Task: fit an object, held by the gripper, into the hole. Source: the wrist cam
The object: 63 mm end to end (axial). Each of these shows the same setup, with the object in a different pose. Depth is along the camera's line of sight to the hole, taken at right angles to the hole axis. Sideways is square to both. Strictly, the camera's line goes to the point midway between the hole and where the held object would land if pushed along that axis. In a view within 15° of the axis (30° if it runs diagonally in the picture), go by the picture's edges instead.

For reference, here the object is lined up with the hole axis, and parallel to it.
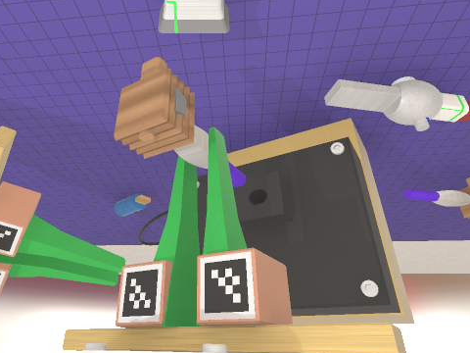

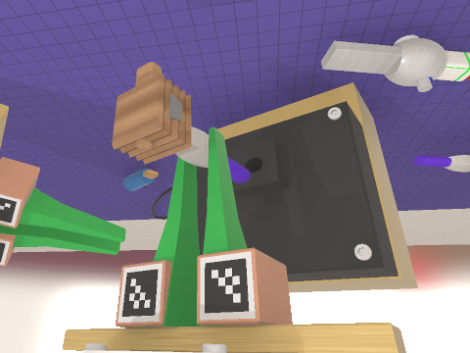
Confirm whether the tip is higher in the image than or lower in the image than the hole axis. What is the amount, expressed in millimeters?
lower, 6.9 mm

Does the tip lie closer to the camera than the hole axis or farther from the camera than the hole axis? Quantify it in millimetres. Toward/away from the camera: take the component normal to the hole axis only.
closer, 6.9 mm
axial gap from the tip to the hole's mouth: 11.4 mm

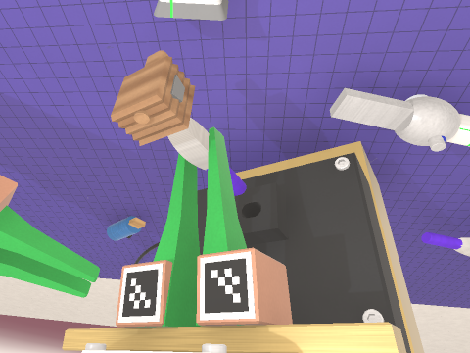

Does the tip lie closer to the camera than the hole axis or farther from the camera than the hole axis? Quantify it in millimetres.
farther, 4.3 mm
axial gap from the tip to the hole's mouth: 9.4 mm

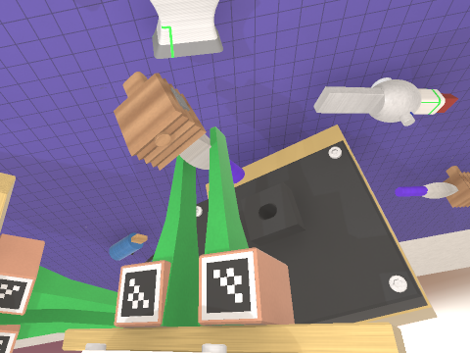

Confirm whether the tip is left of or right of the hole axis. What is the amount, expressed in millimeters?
left, 2.6 mm

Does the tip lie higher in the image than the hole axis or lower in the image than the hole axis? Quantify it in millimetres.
higher, 8.7 mm
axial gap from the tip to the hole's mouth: 23.6 mm

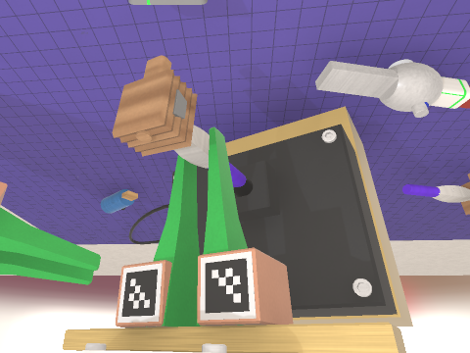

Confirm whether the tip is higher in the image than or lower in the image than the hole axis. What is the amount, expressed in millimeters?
higher, 1.1 mm

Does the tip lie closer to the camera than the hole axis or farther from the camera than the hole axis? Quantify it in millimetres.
farther, 1.4 mm
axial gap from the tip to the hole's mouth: 3.9 mm

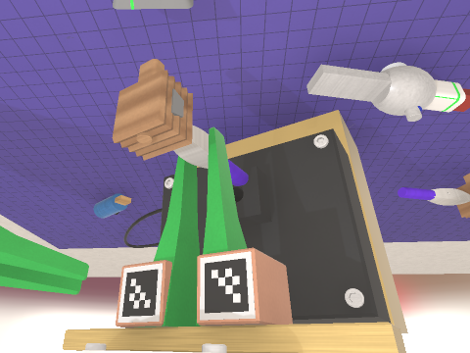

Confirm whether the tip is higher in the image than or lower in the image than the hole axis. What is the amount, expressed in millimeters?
higher, 6.9 mm
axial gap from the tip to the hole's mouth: 0.3 mm

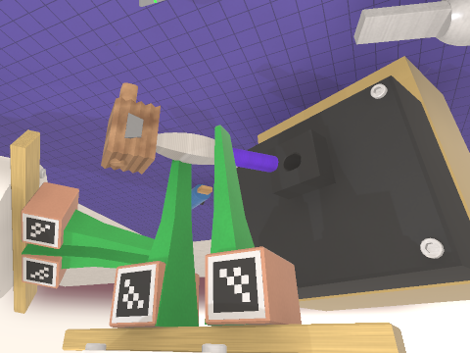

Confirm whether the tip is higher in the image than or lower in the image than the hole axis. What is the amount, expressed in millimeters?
lower, 4.1 mm

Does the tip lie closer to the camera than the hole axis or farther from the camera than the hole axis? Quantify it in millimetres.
closer, 3.8 mm
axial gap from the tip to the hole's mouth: 12.9 mm

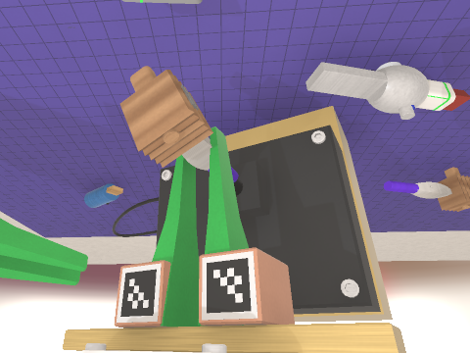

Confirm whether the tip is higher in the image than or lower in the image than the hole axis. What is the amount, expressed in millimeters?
higher, 2.7 mm

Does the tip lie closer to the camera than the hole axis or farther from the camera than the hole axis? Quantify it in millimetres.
farther, 3.5 mm
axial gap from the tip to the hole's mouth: 0.9 mm
